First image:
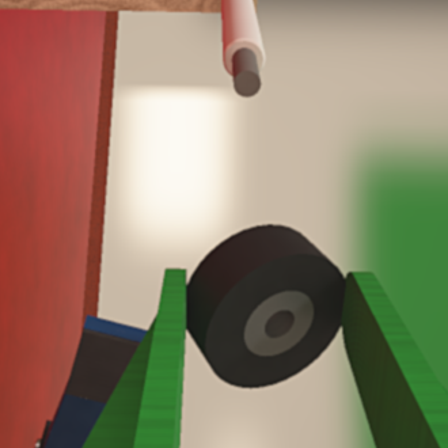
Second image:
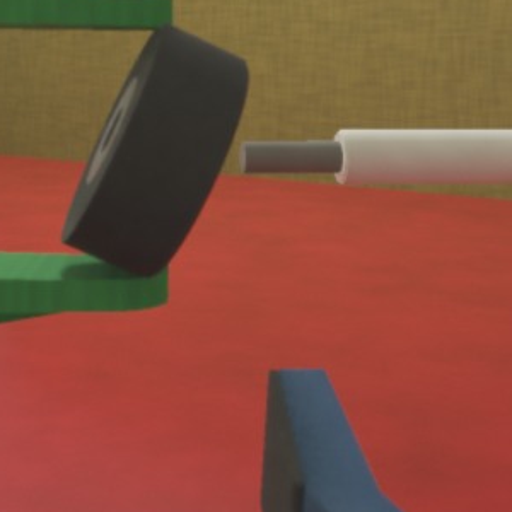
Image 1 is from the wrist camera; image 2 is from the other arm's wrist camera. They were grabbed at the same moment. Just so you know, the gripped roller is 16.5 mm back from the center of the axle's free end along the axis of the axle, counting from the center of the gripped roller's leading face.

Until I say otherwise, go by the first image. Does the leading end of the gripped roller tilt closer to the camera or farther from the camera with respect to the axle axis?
closer
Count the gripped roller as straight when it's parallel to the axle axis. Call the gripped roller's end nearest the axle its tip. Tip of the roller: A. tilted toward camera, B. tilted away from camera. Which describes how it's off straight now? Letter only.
A
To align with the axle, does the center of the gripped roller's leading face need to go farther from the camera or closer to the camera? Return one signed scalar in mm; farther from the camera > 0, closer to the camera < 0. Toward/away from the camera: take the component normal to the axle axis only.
-48.9
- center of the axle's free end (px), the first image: [247, 84]
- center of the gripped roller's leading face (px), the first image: [250, 289]
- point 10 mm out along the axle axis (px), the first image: [248, 97]
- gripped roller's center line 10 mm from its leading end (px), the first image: [269, 311]
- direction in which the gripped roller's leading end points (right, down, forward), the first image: [-0.40, -0.45, 0.80]
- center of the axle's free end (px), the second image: [242, 157]
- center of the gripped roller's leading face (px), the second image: [196, 168]
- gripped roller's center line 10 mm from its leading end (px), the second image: [140, 143]
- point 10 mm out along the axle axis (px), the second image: [195, 157]
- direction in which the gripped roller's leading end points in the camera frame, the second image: [0.90, 0.42, 0.12]
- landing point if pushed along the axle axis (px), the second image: [296, 168]
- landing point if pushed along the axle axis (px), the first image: [248, 254]
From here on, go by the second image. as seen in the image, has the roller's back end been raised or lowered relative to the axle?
it's been raised.
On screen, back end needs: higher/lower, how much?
Lower, 24°
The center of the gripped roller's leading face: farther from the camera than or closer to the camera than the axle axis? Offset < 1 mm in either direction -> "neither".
closer
